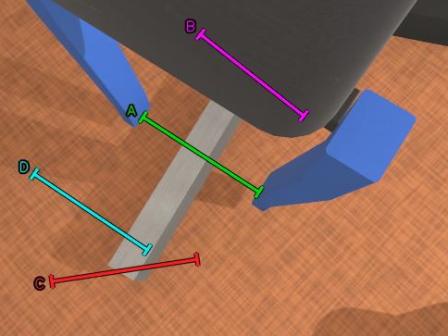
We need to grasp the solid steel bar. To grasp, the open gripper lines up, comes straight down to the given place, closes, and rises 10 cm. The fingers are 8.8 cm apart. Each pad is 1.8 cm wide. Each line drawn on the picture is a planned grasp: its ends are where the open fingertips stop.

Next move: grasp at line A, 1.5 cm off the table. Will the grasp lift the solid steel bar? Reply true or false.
true
